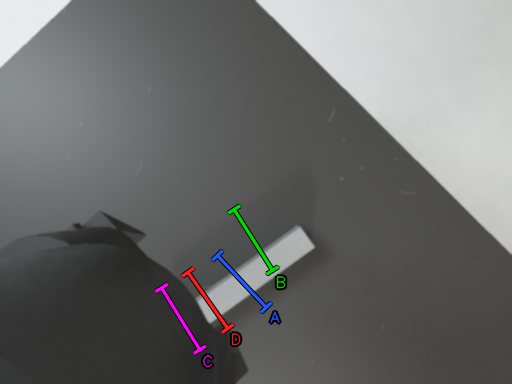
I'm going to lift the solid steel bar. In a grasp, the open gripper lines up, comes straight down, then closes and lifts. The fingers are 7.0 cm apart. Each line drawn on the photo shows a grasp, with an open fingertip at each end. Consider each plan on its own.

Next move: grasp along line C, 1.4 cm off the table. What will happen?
It swings in the fingers, since they grip too far from its center of mass.

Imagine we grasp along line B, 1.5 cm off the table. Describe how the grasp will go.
A finger hits the solid steel bar on the way in.
